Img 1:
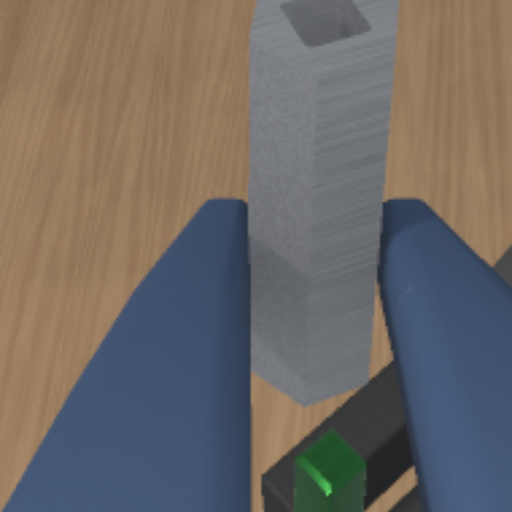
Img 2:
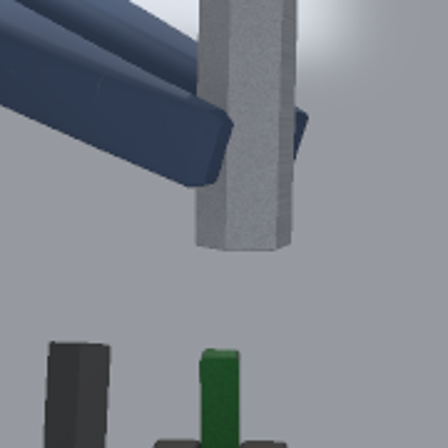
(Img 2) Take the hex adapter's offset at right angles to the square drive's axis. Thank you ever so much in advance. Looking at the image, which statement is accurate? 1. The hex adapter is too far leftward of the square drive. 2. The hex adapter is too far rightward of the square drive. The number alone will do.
2
